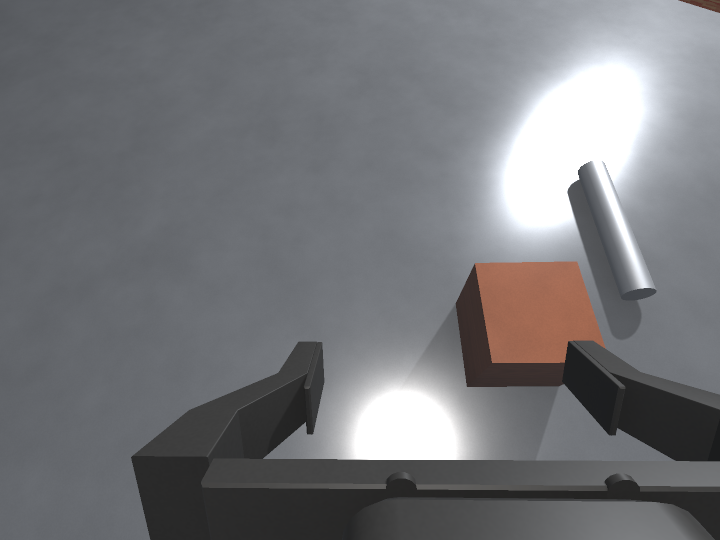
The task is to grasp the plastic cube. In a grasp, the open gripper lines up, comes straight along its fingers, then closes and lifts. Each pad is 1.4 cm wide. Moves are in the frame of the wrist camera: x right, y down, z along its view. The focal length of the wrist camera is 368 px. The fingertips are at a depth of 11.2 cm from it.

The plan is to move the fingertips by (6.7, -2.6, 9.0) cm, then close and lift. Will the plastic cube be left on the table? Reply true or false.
false

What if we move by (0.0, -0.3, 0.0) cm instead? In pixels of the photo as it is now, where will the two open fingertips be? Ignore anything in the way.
(323, 350) and (564, 349)

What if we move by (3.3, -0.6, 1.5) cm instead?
(422, 335) and (637, 334)

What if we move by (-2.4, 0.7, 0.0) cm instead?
(246, 383) and (485, 383)

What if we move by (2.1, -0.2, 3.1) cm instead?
(385, 337) and (574, 336)
